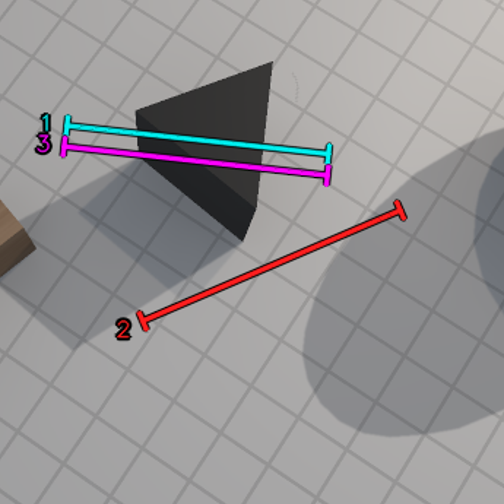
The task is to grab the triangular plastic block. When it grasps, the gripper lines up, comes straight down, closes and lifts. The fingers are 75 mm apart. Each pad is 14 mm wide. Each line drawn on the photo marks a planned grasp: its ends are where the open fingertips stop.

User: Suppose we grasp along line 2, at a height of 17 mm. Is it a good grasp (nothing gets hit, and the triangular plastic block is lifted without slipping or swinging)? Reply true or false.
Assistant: false
